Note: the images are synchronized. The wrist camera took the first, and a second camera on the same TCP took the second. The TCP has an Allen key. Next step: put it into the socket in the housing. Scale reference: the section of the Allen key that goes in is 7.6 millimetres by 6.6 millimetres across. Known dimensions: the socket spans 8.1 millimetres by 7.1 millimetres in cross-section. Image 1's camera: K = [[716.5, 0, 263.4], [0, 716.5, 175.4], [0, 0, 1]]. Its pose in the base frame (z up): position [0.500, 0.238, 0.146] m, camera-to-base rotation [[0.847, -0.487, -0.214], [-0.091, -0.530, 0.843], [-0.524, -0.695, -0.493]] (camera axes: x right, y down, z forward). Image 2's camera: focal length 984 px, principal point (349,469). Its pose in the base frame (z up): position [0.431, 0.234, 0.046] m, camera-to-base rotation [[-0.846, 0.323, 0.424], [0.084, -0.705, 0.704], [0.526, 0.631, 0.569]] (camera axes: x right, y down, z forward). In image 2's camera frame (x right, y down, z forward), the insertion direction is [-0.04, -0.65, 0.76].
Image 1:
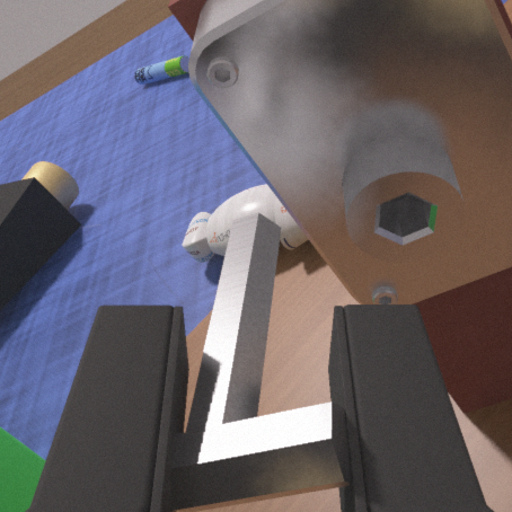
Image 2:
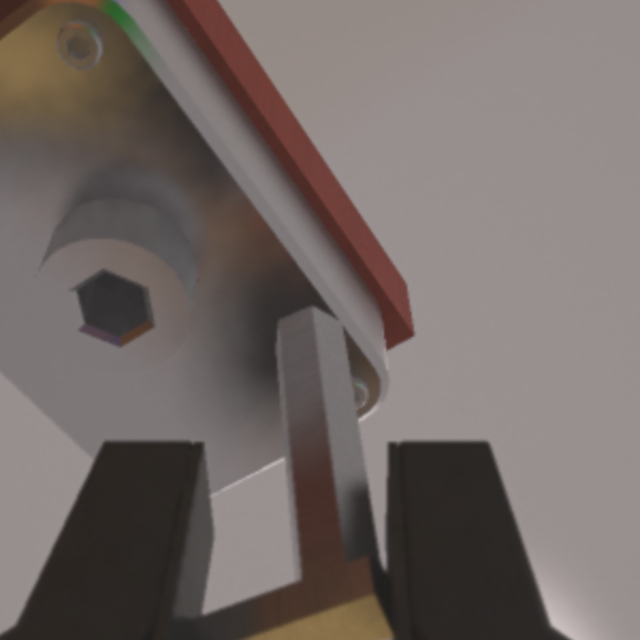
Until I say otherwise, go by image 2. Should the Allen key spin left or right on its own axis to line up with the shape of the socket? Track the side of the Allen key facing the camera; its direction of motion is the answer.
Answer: Left
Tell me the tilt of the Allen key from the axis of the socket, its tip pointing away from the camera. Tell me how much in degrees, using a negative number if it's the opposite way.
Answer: -3
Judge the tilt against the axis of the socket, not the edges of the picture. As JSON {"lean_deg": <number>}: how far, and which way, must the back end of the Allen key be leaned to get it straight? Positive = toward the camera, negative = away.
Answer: {"lean_deg": 3}
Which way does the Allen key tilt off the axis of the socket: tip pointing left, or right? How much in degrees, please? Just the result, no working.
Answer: Left, 4°
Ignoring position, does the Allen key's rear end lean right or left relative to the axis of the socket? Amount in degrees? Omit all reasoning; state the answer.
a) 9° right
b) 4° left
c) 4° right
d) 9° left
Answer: c
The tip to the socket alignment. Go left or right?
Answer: Left
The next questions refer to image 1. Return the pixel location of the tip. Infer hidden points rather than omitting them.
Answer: (255,232)
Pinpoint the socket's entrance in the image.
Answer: (405,219)
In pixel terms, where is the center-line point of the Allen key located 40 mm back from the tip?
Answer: (209,500)
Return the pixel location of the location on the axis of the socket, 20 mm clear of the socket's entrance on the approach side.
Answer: (426,327)
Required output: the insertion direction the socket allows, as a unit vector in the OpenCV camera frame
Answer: [0.03, -0.59, 0.80]
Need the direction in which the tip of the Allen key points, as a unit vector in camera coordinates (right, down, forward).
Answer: [0.10, -0.53, 0.84]
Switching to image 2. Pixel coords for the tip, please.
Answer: (308,333)
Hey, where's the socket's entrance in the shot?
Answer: (112,309)
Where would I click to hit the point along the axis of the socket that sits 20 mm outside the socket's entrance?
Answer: (80,424)
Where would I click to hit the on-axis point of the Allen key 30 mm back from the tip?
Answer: (334,549)
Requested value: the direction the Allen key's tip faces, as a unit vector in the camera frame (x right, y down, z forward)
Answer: [-0.10, -0.70, 0.71]
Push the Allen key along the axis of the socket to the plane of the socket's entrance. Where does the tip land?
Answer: (308,310)
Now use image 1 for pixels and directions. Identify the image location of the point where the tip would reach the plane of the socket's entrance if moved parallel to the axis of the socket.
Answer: (257,212)
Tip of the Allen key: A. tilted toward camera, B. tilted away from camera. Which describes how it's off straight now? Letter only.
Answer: B
